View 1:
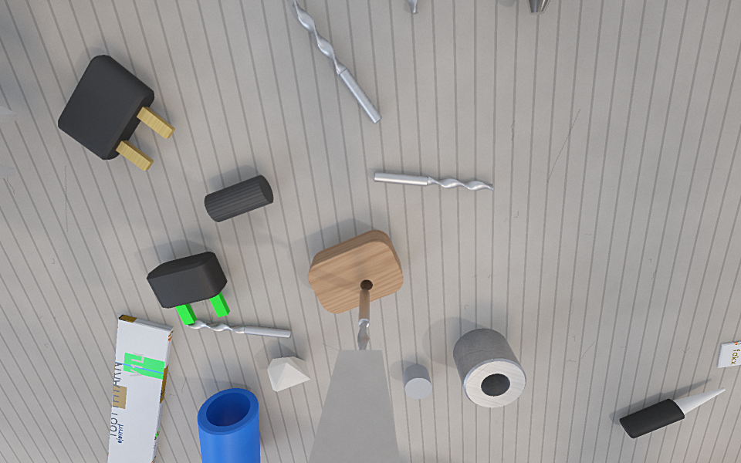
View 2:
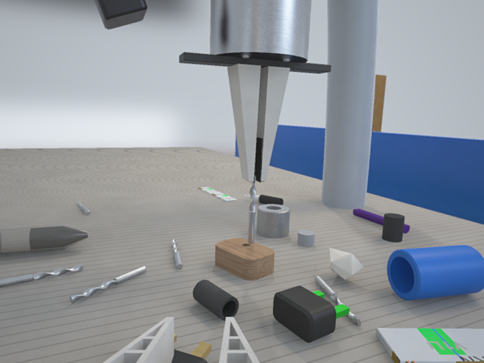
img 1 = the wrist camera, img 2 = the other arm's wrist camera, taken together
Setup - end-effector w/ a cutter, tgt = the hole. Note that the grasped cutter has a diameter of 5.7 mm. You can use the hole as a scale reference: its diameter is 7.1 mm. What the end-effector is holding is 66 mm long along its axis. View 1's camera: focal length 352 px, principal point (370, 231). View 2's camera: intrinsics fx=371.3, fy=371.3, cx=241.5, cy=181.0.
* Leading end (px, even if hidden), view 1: (364, 292)
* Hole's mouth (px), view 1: (366, 285)
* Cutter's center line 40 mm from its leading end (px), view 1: (363, 337)
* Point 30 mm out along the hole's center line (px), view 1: (365, 315)
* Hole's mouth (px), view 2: (246, 244)
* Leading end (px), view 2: (250, 243)
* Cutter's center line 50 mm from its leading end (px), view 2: (253, 188)
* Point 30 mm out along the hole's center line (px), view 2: (247, 212)
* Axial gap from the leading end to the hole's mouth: 2 mm
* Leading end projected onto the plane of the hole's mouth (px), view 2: (250, 244)
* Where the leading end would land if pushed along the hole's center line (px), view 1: (364, 291)
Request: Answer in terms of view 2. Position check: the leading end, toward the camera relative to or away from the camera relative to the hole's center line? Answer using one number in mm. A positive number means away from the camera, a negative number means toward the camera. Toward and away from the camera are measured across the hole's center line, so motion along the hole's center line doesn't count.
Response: 1
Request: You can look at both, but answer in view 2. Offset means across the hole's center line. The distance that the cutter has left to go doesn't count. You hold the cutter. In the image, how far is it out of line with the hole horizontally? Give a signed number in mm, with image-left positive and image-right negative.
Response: -4 mm
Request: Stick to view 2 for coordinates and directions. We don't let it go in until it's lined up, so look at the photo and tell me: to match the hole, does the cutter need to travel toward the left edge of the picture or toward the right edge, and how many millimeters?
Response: Toward the left edge, 4 mm
